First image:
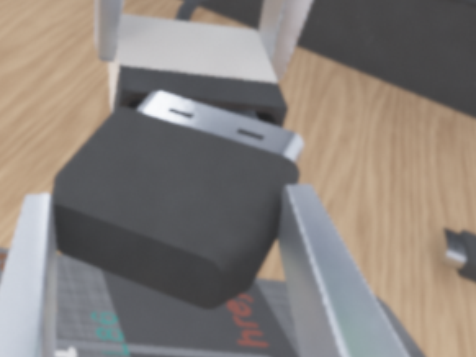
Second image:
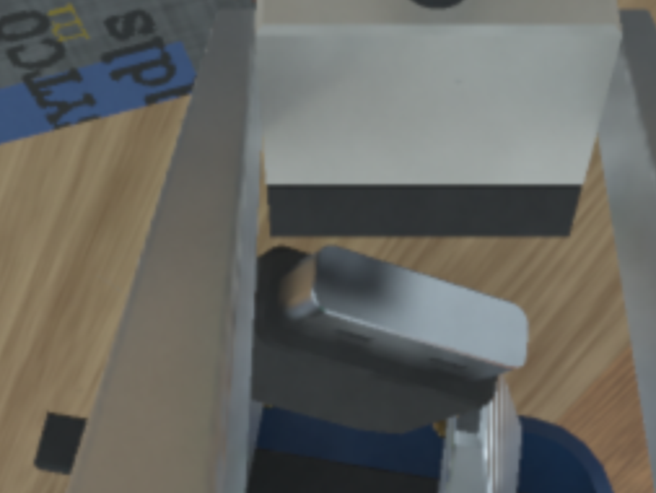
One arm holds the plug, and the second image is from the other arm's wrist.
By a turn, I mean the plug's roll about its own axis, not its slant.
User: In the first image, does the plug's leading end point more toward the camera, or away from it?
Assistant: away
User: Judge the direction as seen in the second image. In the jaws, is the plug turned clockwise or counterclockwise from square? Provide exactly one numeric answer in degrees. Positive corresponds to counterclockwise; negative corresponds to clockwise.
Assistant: 3
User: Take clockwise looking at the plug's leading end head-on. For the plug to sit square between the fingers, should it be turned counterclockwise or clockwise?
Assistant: clockwise
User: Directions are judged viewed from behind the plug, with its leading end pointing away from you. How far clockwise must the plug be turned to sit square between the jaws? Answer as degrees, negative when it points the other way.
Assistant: -3
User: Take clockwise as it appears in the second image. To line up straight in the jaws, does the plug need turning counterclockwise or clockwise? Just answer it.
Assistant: clockwise
